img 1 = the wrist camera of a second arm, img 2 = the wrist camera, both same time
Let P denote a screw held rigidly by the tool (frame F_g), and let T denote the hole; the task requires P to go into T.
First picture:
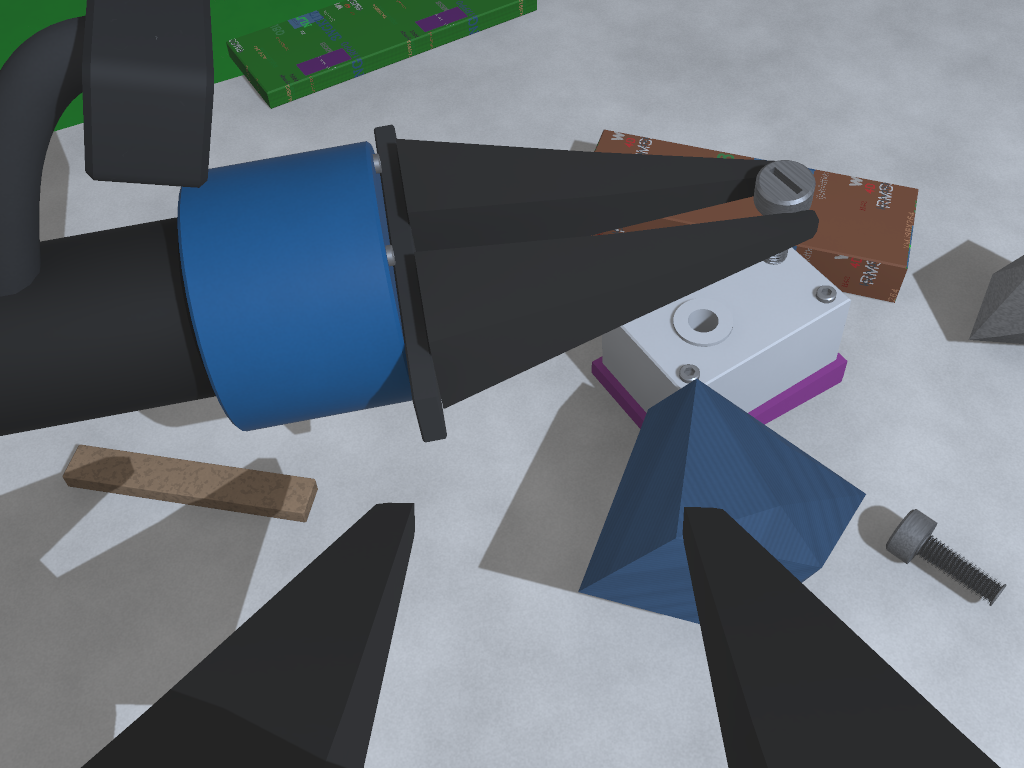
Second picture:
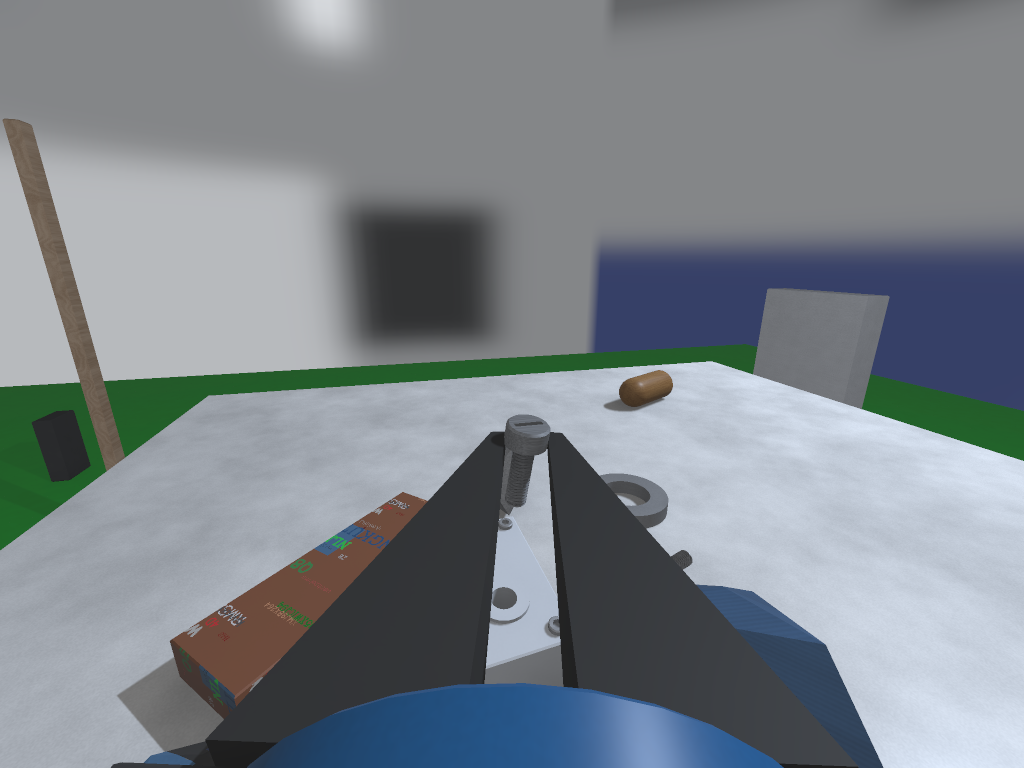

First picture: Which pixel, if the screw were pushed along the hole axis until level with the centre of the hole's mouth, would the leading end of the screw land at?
x=763, y=315
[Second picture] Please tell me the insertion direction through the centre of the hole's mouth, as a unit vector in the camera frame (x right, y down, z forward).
[-0.03, 0.93, 0.36]
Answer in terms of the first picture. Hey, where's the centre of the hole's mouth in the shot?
x=703, y=320
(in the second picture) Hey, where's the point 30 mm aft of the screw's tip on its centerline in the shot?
x=527, y=430
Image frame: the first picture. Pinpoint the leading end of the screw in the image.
x=773, y=254
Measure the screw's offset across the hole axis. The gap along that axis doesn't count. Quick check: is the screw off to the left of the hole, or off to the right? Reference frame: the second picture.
It's off to the right.
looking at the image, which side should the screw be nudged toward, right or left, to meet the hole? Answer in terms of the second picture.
left
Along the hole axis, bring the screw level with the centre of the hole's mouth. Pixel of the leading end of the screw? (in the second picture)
x=512, y=559
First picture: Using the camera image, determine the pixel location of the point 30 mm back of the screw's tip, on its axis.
x=784, y=186
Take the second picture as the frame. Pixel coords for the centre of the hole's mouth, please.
x=503, y=597
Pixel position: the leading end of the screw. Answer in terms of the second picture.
x=515, y=500
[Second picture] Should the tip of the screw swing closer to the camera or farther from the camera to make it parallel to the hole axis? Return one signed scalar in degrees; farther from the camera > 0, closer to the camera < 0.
-2.4
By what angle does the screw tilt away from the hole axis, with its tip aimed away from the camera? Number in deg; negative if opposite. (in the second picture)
2.4
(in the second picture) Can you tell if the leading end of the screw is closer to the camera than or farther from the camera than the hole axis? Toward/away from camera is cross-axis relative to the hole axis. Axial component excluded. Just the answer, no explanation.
Farther
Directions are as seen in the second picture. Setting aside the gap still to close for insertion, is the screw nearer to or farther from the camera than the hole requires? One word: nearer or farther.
farther
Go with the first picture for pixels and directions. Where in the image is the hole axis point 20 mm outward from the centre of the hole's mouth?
x=707, y=277
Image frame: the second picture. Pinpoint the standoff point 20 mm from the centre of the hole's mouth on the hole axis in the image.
x=505, y=552
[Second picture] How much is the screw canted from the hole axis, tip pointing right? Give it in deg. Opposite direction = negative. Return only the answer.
-6.2
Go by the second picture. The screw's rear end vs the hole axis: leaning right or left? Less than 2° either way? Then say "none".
Right
